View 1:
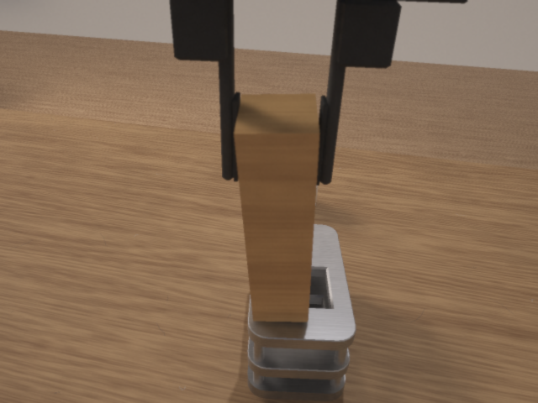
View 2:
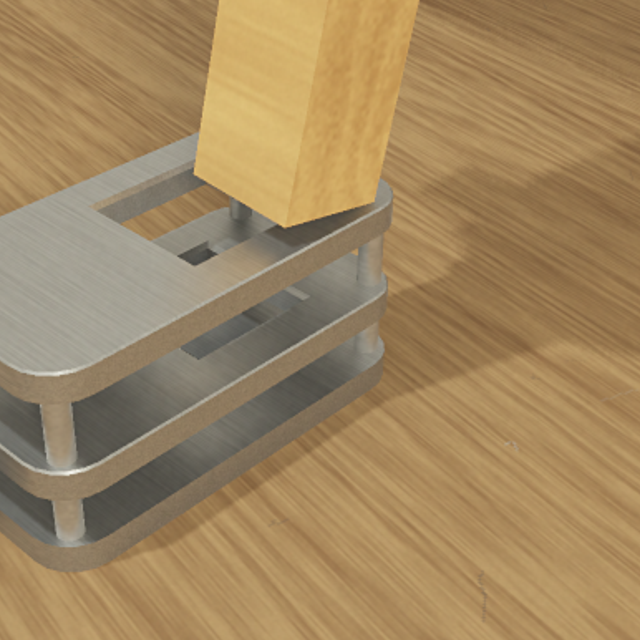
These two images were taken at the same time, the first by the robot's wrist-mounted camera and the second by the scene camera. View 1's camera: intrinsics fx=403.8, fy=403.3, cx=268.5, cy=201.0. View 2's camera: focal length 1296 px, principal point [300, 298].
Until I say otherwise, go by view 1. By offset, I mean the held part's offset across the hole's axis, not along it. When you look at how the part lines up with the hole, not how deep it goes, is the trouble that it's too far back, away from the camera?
No
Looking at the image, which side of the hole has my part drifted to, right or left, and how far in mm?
Left, 9.0 mm
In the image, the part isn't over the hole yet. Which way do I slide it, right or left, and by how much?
Right, 9.0 mm
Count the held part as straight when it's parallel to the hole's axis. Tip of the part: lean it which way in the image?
Left
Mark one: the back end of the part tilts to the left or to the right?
left
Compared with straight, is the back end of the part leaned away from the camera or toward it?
Toward the camera
